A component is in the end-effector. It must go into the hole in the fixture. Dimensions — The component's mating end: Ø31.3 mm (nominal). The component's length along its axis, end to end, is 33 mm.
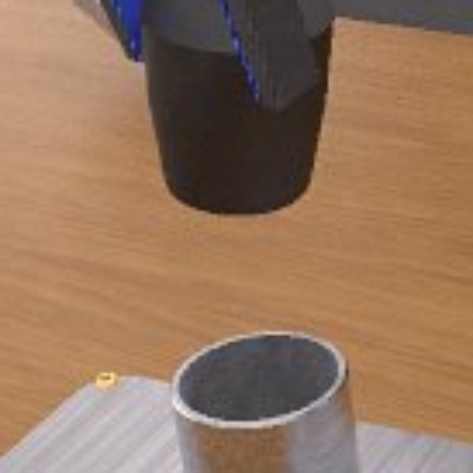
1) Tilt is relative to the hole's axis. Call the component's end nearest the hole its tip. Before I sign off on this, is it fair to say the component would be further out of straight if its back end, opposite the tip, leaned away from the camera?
No
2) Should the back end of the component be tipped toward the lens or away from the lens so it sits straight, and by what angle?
Away from the lens, 7°
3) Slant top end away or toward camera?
away
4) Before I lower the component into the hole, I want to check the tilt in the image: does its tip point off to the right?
No
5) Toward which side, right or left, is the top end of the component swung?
right
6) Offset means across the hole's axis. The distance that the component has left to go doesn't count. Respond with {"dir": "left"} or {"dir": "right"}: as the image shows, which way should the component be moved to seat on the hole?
{"dir": "left"}
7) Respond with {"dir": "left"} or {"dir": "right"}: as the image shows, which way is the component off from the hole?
{"dir": "right"}
